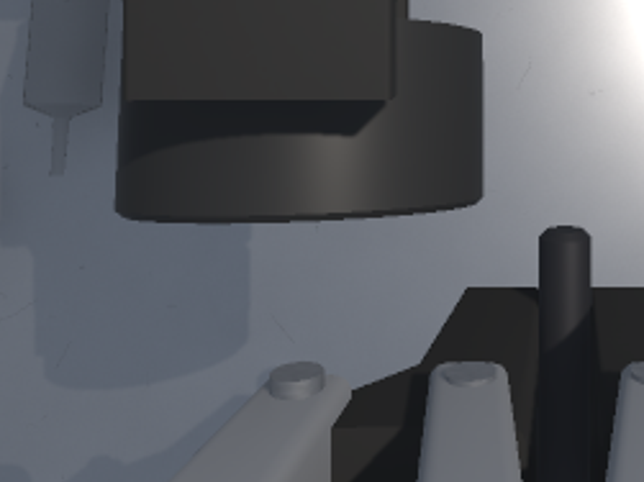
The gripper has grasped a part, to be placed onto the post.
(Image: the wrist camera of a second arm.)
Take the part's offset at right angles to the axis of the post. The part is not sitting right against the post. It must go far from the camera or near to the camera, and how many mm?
Near to the camera, by 6.3 mm.
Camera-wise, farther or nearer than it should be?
Farther
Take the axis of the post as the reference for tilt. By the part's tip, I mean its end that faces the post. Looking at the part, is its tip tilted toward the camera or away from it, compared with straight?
toward
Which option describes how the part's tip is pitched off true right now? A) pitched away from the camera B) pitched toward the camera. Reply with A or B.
B
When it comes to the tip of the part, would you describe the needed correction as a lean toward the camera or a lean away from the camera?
Away
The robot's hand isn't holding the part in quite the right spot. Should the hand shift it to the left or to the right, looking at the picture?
It should shift it to the right.
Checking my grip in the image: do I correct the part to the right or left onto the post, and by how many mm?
Right, 30.6 mm
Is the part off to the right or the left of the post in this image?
The left
